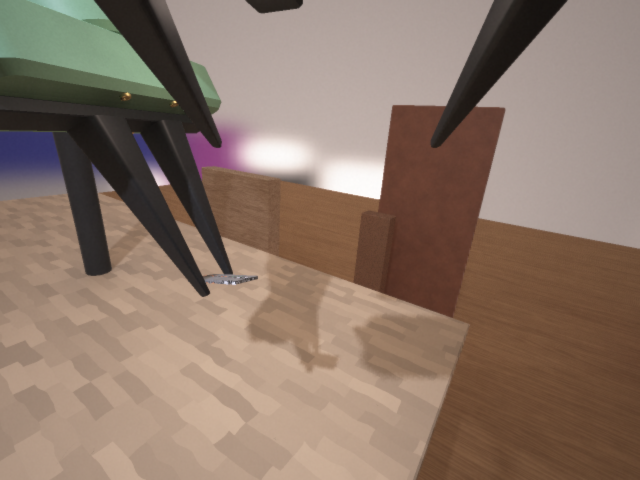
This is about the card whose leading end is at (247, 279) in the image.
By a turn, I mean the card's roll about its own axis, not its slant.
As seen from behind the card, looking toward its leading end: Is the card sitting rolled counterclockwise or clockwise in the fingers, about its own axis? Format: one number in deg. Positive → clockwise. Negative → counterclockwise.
-18
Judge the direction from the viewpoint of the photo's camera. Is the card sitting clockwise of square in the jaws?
yes
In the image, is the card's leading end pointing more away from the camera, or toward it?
toward
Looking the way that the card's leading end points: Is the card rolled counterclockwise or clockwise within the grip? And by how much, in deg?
counterclockwise, 18°
